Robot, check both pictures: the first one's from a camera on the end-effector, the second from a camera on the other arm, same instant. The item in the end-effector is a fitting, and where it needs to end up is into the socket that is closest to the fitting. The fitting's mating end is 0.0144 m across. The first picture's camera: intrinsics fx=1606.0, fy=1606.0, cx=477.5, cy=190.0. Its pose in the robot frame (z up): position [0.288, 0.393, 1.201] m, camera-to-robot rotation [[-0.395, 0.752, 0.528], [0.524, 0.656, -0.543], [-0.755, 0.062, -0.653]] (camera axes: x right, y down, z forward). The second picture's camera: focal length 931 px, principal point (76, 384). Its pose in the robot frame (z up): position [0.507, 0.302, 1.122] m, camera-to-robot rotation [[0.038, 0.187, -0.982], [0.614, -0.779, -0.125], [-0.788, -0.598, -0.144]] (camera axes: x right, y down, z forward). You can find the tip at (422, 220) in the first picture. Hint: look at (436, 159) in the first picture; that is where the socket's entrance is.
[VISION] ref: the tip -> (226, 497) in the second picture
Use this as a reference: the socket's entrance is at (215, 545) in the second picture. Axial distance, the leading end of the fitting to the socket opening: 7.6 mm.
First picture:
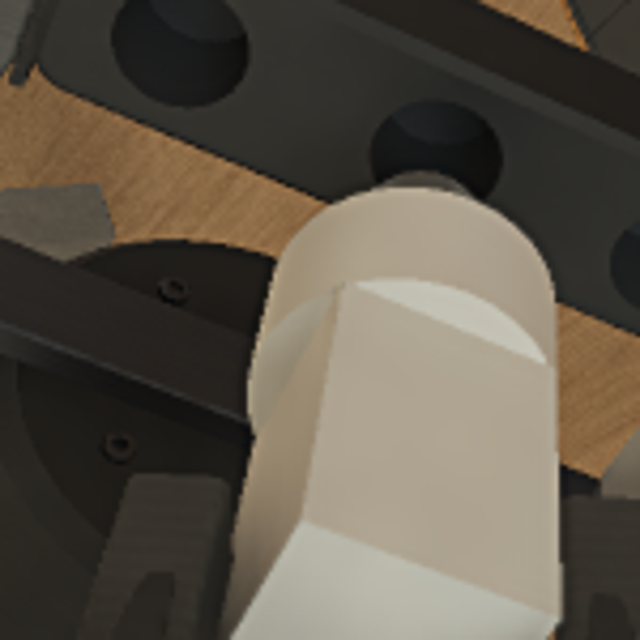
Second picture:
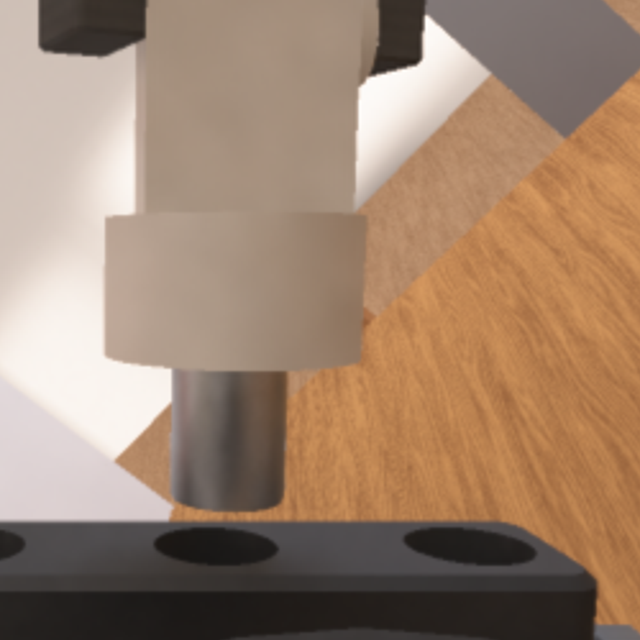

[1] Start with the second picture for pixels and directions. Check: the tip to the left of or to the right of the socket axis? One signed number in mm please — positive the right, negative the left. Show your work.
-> Tip at (226, 497), socket at (215, 545)
Gap along the axis ≈ 7.6 mm
Pushed straight in, it lands at (225, 555)
Its miss has a component of 10.2 px to the right
Scale that way ≈ 7.77 px/mm
Offset = 10.2 / 7.77 = 1.3 mm
Answer: 1.3
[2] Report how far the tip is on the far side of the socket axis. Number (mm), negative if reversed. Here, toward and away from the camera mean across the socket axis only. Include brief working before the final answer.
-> The second picture: tip at (226, 497), socket at (215, 545)
The first picture: tip at (422, 220), socket at (436, 159)
Let g be the gap along the axis, d the offset away from the second picture's camera, and s the offset to the right in the second picture
s ≈ 1.3 mm
In the second picture it looks 6.0 mm out along the axis: 0.95 g + 0.31 d = 6.0
In the first picture it looks 7.4 mm out along the axis: 0.51 g - 0.76 d + 0.41 s = 7.4
Solving: g = 7.6 mm, d = -3.9 mm
Answer: -3.9
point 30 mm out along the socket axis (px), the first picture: (420, 301)
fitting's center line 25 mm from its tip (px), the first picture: (408, 346)
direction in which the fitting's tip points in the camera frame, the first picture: [0.03, -0.52, 0.85]
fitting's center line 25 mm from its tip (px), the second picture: (231, 300)
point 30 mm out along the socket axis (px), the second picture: (219, 319)
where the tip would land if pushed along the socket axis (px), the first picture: (426, 187)
